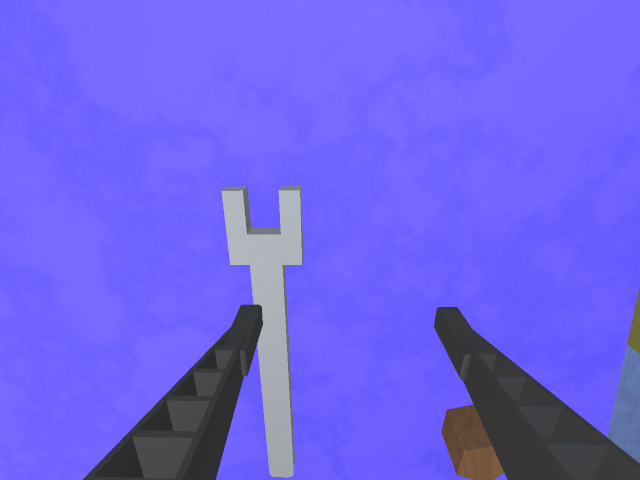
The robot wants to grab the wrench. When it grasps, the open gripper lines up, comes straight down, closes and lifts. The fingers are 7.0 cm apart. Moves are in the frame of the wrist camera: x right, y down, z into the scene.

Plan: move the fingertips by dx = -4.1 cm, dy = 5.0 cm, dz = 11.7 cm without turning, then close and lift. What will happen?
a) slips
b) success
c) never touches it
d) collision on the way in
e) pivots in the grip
b

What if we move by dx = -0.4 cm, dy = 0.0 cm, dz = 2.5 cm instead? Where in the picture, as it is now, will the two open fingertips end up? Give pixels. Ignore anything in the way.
(264, 303) and (408, 304)

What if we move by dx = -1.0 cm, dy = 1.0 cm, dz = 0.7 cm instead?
(242, 334) and (405, 336)

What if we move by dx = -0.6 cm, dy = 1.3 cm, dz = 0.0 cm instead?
(247, 348) and (419, 350)

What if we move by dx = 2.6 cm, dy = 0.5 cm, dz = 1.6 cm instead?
(326, 317) and (479, 319)

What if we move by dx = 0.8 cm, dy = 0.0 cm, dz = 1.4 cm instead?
(285, 308) and (441, 310)

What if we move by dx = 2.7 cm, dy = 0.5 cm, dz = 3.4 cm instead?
(327, 309) and (464, 311)

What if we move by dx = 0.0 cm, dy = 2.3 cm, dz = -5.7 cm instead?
(219, 472) and (522, 478)

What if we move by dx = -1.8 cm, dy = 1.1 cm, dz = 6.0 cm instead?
(250, 309) and (368, 310)
